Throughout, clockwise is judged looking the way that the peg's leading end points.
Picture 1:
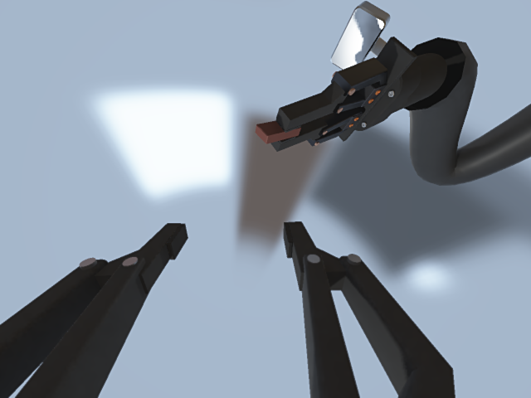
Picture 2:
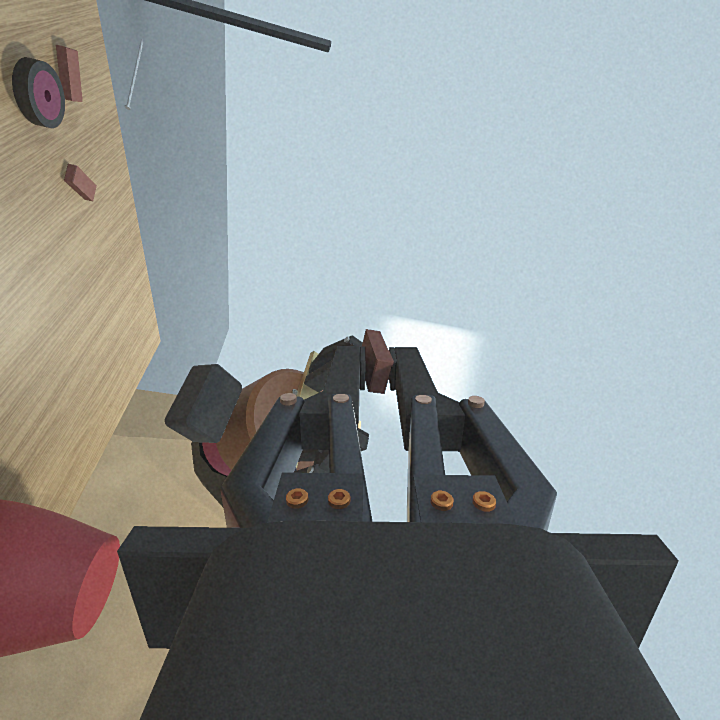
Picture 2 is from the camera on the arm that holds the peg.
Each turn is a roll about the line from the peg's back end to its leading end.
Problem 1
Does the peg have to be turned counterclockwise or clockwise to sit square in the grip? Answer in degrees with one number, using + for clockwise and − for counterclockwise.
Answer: -12
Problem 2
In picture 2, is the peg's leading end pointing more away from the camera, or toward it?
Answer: Away
